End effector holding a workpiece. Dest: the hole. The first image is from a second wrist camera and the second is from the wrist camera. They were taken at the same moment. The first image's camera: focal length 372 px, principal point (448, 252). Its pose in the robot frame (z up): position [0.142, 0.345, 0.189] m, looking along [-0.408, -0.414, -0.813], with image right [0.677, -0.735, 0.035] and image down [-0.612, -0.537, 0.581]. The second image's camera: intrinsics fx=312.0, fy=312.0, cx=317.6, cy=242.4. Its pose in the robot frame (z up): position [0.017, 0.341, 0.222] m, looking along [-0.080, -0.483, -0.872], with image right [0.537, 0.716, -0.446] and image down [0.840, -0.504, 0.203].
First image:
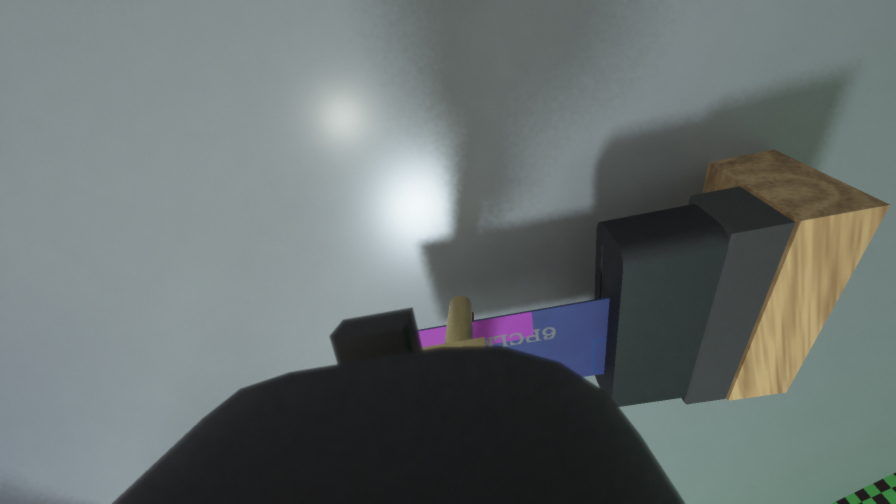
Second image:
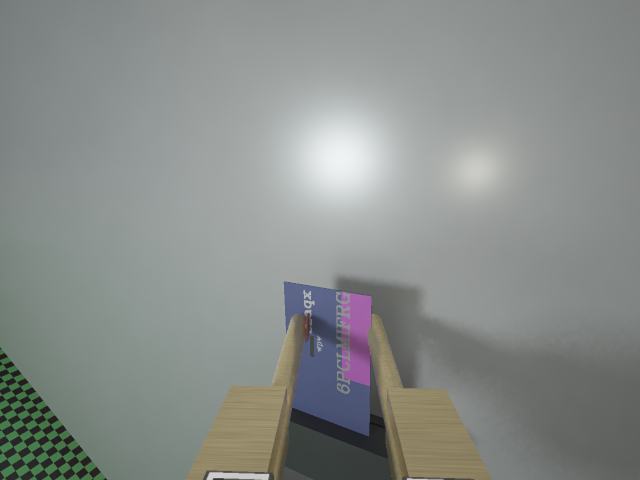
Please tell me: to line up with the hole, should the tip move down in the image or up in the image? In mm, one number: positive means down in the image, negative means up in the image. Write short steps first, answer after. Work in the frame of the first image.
Tip at (606, 338), hole at (600, 293)
Gap along the axis ≈ 0.1 mm
Pushed straight in, it lands at (606, 338)
Its miss has a component of 45.8 px down in the image
Scale that way ≈ 2.24 px/mm
Offset = 45.8 / 2.24 = 20.4 mm
Answer: -20.4
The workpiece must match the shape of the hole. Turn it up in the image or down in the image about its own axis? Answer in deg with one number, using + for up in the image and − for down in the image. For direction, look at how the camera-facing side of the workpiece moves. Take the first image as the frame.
+1
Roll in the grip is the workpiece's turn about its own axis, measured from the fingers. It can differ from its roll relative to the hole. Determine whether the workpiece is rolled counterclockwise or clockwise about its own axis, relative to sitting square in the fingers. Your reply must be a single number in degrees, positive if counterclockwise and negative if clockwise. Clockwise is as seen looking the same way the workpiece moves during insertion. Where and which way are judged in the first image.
-25
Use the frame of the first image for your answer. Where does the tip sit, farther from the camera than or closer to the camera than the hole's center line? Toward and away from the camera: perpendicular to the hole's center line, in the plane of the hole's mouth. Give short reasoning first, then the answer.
The first image: tip at (606, 338), hole at (600, 293)
The second image: tip at (327, 420), hole at (363, 420)
Let g be the gap along the axis, d the offset away from the first image's camera, and s the offset downward in the first image
s ≈ 20.4 mm
In the first image it looks 2.1 mm out along the axis: 0.96 g + 0.27 d - 0.02 s = 2.1
In the second image it looks -22.0 mm across the axis (right is positive): -0.51 d - 0.86 s = -22.0
Solving: g = 0.2 mm, d = 8.7 mm
Answer: farther
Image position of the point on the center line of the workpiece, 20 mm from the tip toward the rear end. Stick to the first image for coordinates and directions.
(563, 345)
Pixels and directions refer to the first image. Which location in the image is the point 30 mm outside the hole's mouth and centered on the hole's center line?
(534, 304)
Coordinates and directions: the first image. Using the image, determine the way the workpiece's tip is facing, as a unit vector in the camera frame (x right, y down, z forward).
[0.98, -0.19, -0.09]
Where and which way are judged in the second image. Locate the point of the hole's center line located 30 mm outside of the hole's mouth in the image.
(363, 377)
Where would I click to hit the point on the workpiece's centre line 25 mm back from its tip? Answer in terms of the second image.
(326, 384)
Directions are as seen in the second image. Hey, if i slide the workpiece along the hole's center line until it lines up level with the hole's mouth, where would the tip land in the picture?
(327, 420)
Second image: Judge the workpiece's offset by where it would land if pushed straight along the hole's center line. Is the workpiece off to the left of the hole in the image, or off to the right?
It's off to the left.
